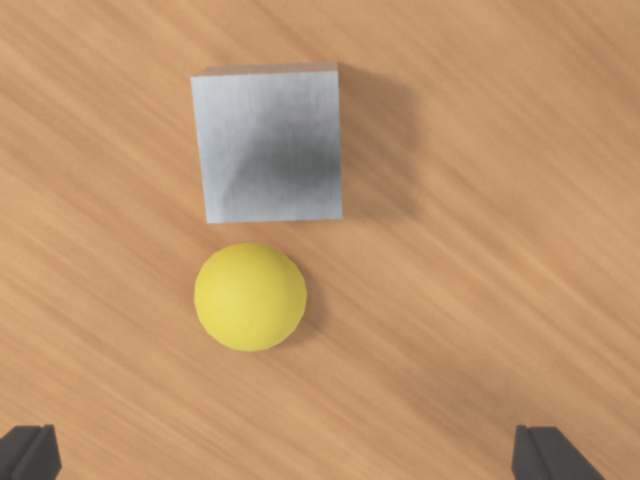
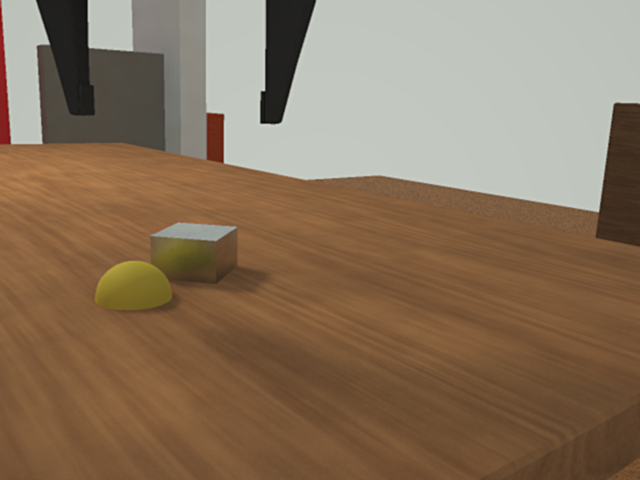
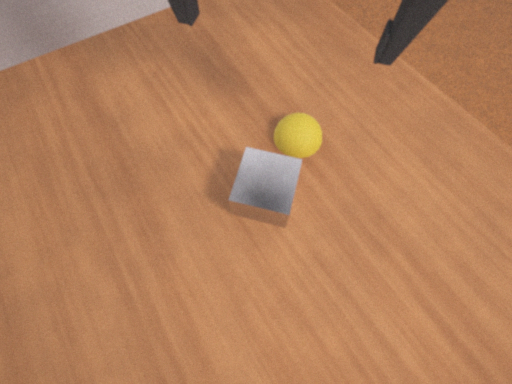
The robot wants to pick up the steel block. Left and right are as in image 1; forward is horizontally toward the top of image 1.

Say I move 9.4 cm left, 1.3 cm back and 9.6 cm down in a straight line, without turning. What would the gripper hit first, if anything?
The dome
